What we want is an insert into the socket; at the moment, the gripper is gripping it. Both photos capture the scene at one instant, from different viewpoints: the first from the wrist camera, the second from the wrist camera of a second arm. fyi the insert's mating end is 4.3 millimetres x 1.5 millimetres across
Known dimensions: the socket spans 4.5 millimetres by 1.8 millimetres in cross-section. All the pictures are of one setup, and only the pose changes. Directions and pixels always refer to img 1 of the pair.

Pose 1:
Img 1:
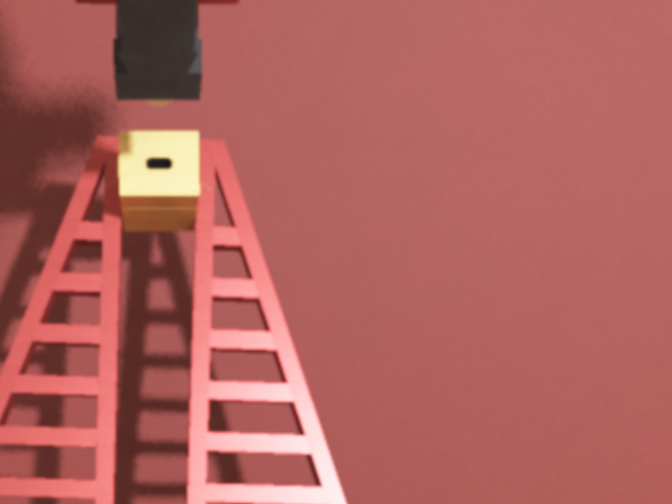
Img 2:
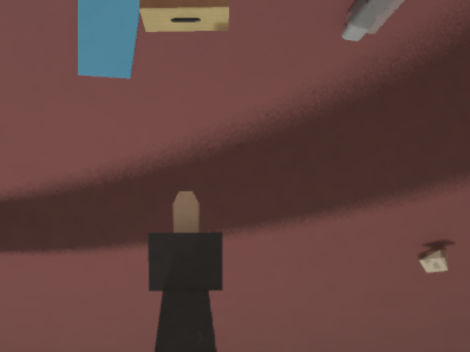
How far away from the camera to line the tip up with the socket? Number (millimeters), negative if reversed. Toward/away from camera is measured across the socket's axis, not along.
0.0
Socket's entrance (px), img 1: x=159, y=163
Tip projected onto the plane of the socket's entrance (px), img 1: x=159, y=163

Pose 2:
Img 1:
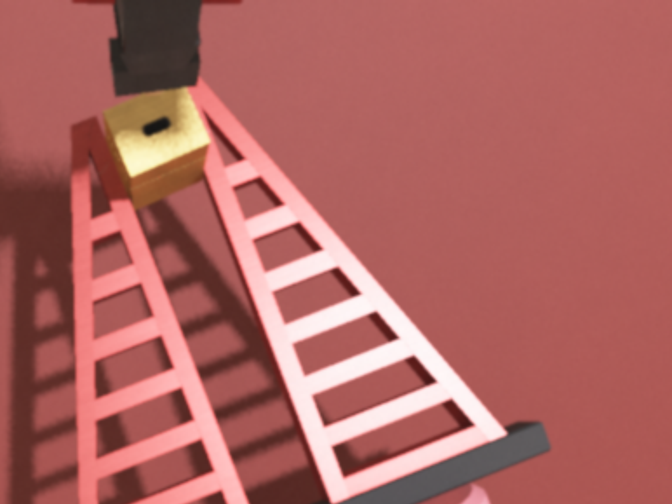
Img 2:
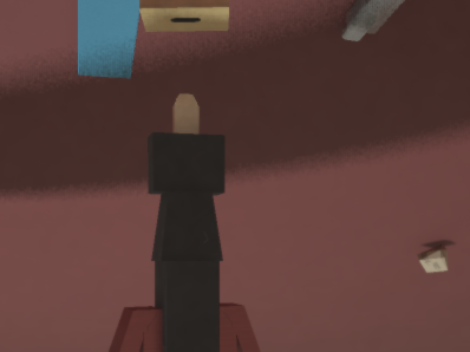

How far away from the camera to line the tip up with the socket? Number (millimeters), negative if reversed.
-1.4
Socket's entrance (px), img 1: x=156, y=126
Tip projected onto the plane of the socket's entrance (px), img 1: x=152, y=117

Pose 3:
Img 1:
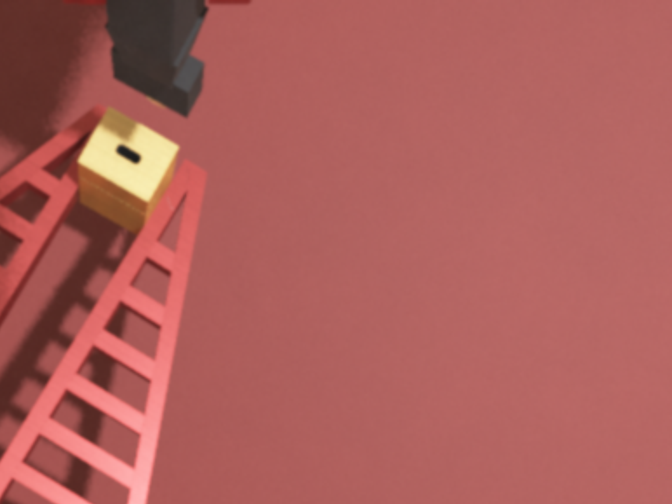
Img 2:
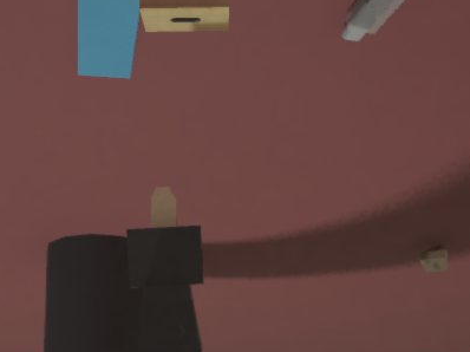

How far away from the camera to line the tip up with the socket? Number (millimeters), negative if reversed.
1.1
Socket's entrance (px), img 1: x=128, y=154
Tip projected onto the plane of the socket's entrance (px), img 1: x=149, y=163

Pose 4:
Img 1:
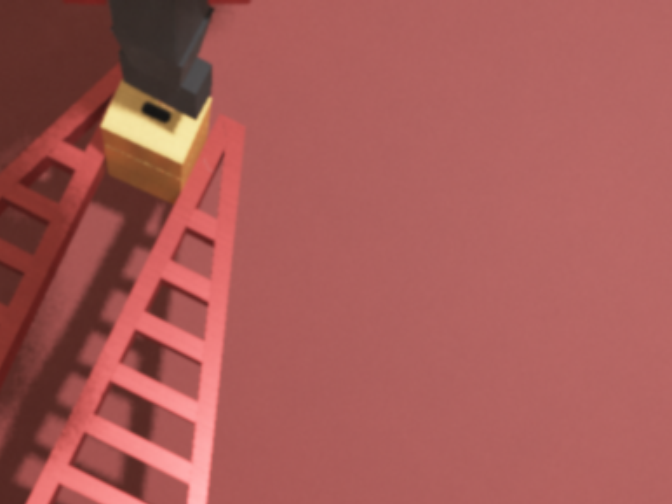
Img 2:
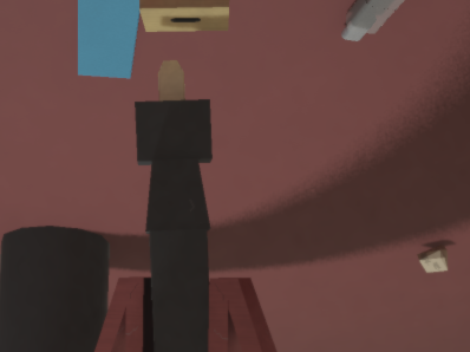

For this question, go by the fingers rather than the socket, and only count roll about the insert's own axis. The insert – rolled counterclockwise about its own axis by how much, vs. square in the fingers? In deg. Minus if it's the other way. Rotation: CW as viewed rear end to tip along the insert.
-29

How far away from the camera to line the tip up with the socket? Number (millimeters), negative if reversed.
1.7
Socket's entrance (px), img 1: x=156, y=112
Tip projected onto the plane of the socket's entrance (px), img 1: x=168, y=123

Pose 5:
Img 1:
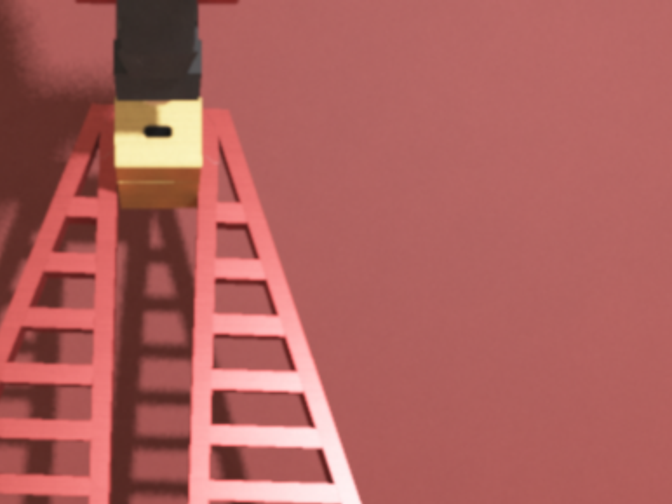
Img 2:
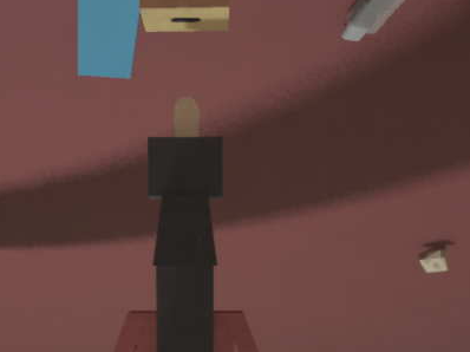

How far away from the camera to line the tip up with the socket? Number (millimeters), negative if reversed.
0.1
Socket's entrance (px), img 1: x=158, y=131
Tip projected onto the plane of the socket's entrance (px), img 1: x=158, y=132

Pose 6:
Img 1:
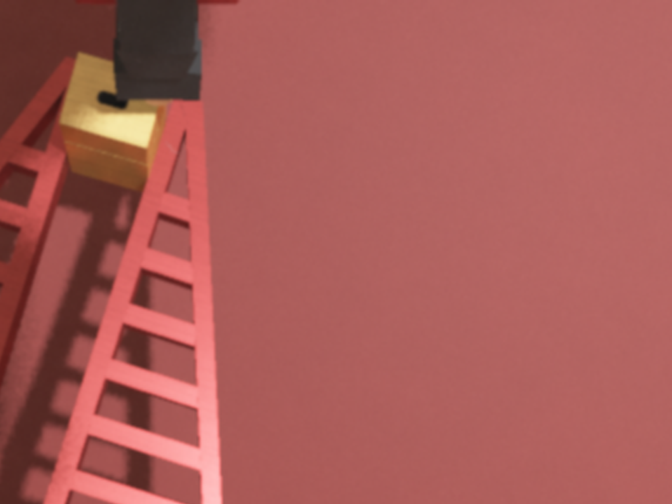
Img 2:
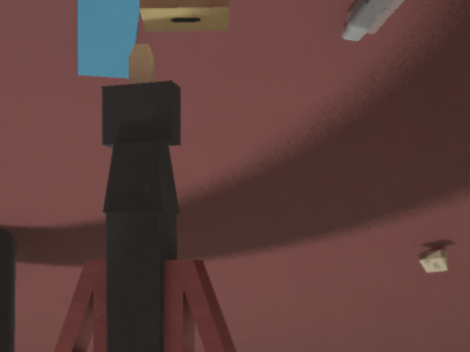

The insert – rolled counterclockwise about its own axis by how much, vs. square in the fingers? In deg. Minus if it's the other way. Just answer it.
0

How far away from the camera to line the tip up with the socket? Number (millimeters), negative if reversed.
2.2
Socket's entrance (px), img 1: x=112, y=100
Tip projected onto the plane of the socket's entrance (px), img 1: x=158, y=112
